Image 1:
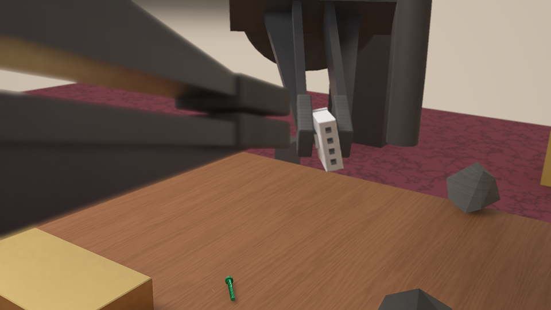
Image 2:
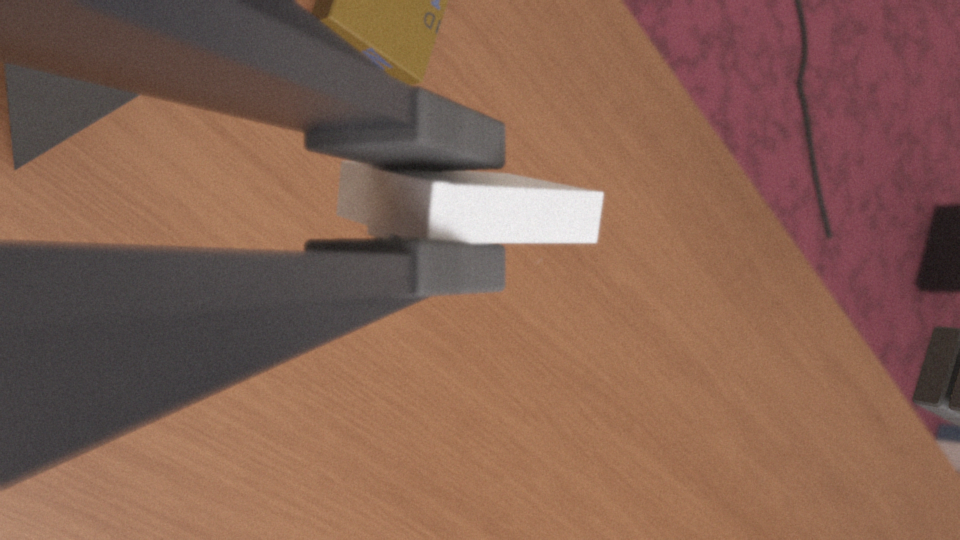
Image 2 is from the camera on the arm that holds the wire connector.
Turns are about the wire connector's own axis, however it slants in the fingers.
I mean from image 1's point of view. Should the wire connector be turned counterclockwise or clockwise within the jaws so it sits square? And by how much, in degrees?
12.0° clockwise
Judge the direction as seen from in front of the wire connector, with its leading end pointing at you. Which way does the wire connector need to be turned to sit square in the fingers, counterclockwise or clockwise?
clockwise
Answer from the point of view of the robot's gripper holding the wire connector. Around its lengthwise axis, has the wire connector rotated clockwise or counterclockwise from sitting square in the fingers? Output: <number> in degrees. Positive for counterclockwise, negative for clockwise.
-12.0
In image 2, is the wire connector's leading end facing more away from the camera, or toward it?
away
